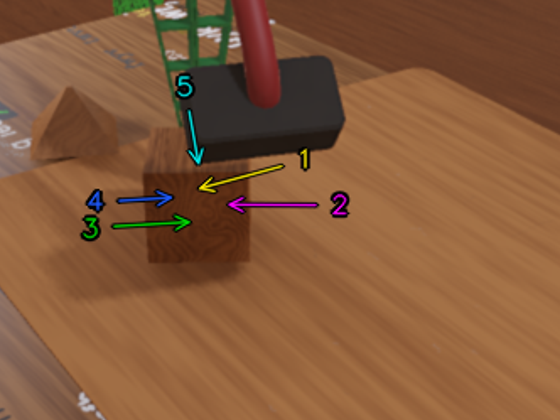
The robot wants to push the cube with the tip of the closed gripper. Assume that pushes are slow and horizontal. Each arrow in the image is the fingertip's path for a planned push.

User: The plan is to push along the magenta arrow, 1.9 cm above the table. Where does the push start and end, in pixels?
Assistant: From [316, 205] to [229, 204]

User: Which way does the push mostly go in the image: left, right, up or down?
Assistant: left

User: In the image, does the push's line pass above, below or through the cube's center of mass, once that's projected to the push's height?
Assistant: Through it

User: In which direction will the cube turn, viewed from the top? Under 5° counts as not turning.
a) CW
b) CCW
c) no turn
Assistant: c
